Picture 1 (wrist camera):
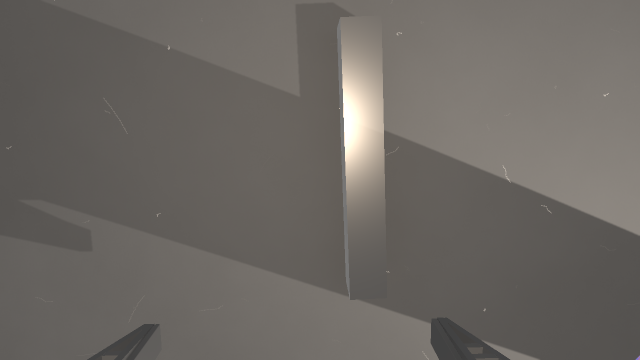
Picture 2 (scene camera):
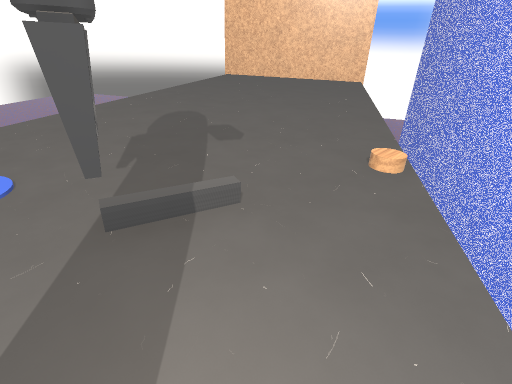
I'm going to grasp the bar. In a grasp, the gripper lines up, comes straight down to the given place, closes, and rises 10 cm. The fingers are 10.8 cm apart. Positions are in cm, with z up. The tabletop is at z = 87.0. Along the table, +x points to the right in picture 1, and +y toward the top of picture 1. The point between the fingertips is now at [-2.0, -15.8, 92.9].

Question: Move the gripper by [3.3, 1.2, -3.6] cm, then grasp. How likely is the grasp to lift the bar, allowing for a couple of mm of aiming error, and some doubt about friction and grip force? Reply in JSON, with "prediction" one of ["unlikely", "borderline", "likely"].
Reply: {"prediction": "borderline"}
